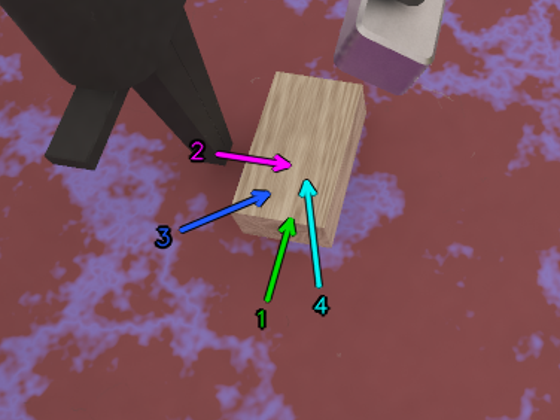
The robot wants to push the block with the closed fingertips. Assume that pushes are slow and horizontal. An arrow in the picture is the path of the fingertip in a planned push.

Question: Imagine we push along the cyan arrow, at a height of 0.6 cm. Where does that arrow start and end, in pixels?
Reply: From (319, 285) to (306, 182)

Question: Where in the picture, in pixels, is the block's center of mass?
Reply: (303, 158)

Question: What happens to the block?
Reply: It slides along with almost no turn.
